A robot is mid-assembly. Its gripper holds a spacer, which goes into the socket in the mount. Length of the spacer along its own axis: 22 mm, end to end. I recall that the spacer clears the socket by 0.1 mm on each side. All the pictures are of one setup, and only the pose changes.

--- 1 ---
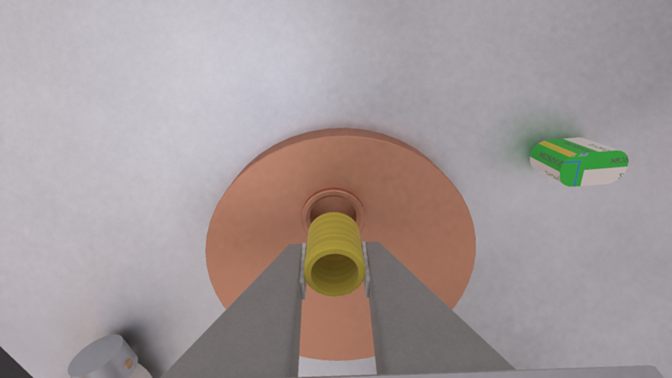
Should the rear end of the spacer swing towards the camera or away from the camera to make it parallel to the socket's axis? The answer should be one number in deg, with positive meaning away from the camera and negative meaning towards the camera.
0
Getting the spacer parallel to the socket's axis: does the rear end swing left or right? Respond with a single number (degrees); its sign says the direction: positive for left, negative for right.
0
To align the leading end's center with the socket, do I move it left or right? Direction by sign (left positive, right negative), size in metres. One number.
0.0000
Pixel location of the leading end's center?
x=333, y=234

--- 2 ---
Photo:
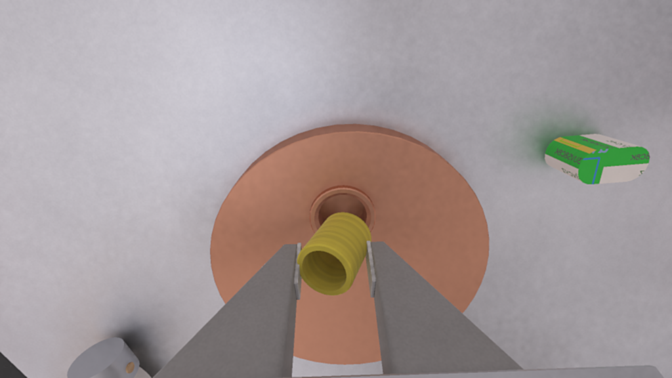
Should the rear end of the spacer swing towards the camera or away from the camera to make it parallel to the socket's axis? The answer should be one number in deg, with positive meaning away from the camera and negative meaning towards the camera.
2
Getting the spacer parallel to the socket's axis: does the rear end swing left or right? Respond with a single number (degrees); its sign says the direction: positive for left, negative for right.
-21
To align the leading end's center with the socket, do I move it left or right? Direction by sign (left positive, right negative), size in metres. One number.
0.0008
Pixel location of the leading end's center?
x=346, y=235

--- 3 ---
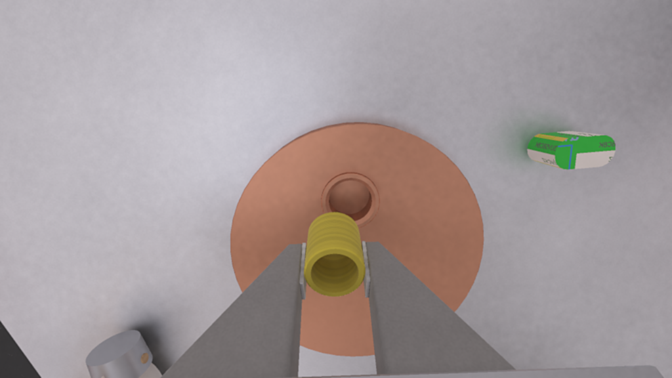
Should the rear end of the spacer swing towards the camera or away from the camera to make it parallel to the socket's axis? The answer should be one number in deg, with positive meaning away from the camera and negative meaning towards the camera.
-8
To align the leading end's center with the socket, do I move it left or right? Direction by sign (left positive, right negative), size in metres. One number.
-0.0079
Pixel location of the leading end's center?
x=333, y=234

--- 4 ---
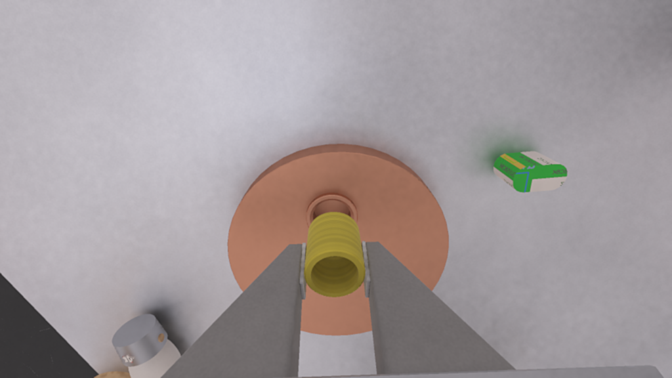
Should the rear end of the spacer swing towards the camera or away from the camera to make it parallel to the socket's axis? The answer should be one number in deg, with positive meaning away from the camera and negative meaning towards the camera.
-1
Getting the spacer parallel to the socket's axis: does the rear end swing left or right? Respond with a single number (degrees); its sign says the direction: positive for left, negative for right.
0
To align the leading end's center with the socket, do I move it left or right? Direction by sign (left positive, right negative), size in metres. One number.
0.0006
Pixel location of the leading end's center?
x=333, y=234

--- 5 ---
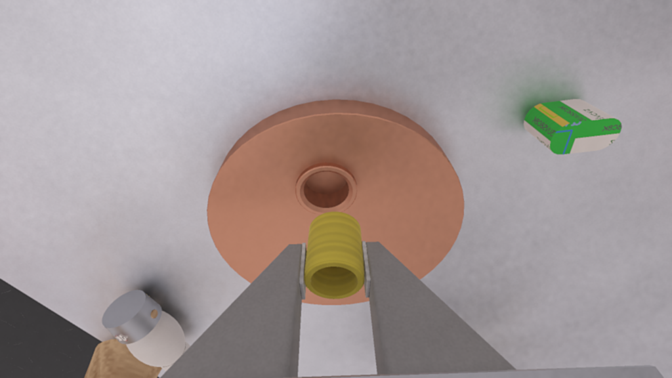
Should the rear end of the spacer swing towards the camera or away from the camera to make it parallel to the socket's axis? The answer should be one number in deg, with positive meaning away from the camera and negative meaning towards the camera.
0
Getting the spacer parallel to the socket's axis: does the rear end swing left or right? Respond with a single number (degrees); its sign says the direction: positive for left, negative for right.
-3
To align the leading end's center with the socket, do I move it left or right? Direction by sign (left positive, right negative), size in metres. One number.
0.0028
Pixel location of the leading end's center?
x=335, y=231

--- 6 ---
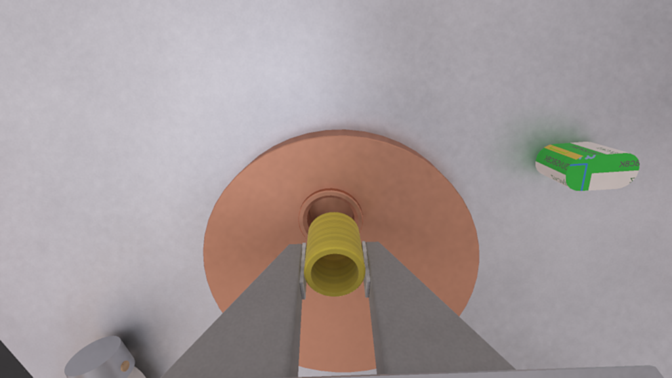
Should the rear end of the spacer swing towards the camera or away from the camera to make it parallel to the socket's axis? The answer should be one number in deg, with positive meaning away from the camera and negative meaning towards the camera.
-3
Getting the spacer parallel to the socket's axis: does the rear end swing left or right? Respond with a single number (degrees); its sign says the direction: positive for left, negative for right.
3
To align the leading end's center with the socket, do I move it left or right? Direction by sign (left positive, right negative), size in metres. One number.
0.0016
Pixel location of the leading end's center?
x=333, y=234

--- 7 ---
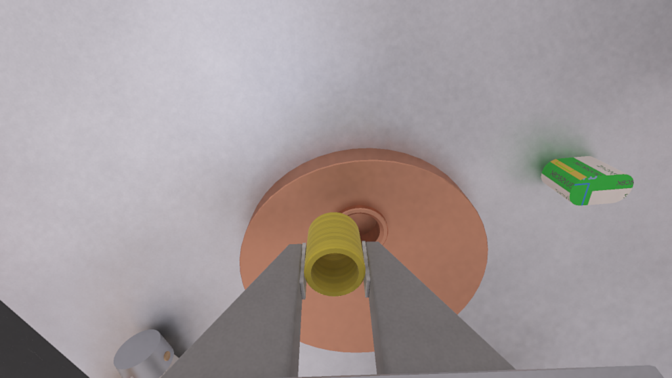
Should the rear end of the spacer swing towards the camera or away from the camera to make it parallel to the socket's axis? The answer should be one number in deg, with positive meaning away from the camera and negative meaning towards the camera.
5
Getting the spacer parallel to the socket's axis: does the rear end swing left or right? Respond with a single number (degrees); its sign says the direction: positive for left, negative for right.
0
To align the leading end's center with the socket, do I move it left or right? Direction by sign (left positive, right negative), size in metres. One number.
-0.0099
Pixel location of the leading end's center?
x=333, y=235

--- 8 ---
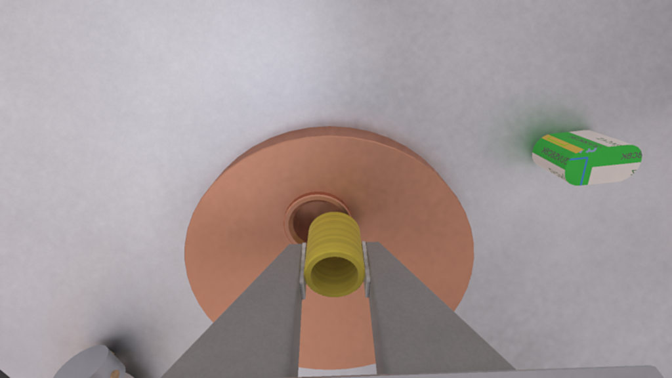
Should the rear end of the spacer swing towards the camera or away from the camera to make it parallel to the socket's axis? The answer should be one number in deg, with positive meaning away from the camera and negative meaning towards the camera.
-2
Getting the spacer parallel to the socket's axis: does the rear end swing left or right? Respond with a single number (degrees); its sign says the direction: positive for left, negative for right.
0
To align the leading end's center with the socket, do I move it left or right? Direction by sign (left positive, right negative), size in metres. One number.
0.0060
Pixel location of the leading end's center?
x=334, y=233
